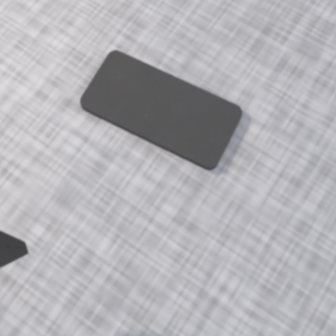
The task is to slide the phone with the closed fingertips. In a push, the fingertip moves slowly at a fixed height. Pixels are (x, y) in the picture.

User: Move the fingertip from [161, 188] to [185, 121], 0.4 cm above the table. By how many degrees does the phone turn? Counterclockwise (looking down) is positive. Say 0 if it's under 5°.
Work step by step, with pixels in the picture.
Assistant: In the picture, it goes mostly up.
The center of mass is at [160, 108].
The push's line passes right of the center of mass.
Pushing up, right of the center of mass, turns it counterclockwise.
Answer: 22
